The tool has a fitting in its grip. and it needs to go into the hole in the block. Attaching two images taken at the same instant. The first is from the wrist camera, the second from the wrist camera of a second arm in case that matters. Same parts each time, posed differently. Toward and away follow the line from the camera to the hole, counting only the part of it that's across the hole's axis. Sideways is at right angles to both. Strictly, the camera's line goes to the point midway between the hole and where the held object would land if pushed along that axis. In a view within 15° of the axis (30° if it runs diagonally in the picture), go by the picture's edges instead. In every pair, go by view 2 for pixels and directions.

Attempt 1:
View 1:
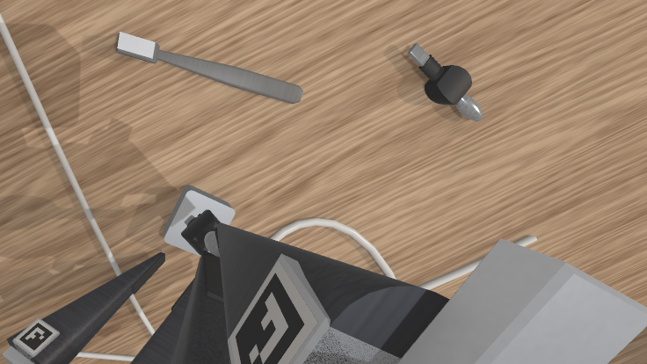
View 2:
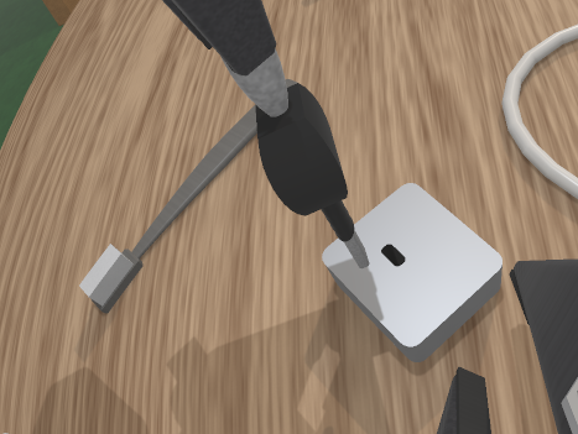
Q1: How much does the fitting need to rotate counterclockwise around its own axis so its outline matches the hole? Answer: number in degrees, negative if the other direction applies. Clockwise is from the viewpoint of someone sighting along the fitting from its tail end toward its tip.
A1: 24
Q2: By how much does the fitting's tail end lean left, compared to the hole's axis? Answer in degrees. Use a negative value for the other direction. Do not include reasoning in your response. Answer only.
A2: 5
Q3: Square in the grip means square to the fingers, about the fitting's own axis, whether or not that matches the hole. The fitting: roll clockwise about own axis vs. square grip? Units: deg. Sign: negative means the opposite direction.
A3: 24

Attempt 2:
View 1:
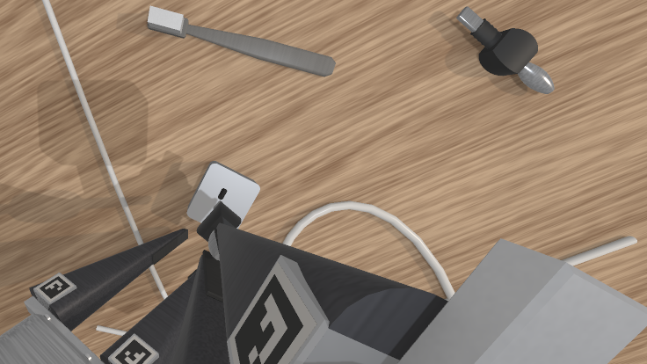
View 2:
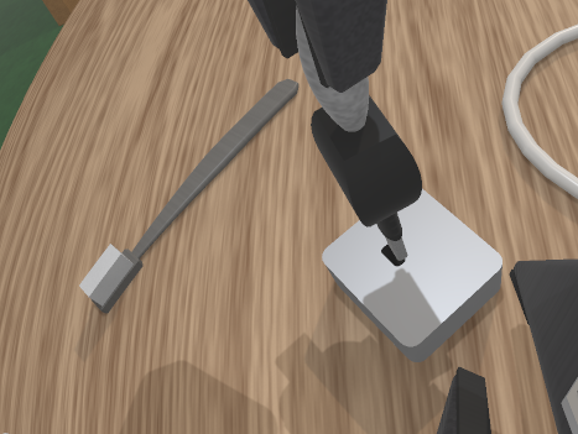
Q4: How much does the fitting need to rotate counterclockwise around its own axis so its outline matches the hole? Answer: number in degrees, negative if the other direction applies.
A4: 13
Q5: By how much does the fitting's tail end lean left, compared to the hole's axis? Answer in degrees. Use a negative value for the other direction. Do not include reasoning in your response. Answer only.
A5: 1
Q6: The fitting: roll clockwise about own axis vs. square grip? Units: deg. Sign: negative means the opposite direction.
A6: 14

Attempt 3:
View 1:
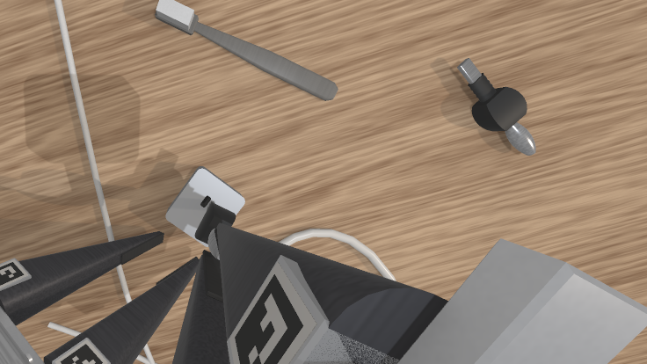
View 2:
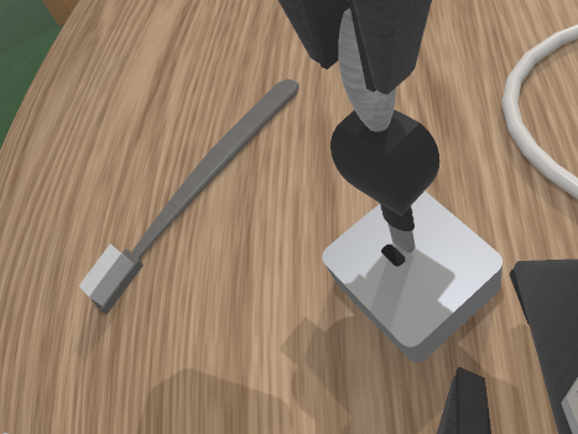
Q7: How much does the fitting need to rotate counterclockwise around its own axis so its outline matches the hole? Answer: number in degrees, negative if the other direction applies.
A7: -10
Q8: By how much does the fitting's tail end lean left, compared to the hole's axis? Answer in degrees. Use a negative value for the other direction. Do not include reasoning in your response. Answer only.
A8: -2
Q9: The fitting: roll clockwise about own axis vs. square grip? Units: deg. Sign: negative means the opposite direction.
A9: 0
